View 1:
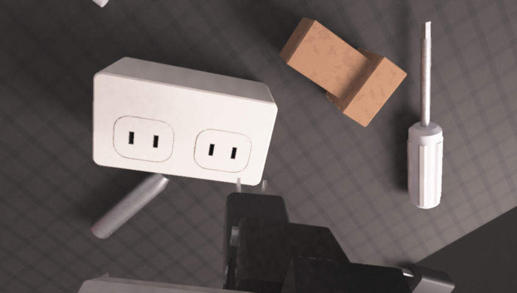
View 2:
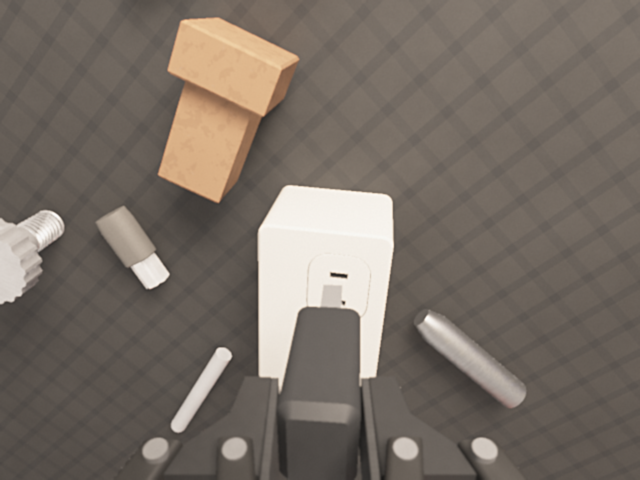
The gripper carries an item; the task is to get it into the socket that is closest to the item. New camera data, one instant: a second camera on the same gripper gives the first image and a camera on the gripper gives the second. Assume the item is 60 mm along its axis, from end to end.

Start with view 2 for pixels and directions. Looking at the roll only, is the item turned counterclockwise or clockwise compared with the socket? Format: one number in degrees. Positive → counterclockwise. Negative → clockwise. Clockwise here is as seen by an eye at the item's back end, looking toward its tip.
3
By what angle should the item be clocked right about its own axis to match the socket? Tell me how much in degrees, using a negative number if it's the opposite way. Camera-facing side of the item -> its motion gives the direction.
3
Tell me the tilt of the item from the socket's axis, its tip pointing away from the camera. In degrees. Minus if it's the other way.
0
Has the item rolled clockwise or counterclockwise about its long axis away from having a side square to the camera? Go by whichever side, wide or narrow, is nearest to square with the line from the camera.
Counterclockwise
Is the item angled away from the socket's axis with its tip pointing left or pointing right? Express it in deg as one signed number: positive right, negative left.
-3
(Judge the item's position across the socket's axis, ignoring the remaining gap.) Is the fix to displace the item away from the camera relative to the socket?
Yes
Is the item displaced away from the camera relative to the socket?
No
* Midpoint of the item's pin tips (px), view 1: (250, 183)
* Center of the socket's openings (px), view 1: (222, 151)
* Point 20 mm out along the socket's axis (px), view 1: (222, 168)
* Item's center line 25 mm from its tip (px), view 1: (254, 217)
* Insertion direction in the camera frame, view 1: [-0.10, -0.41, 0.91]
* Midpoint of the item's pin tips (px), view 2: (332, 302)
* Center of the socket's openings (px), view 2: (337, 289)
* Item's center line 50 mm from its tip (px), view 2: (320, 418)
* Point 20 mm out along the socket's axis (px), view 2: (332, 317)
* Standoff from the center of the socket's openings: 3.1 cm
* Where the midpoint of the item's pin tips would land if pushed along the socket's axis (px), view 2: (340, 258)
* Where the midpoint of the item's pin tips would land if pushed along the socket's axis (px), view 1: (247, 155)
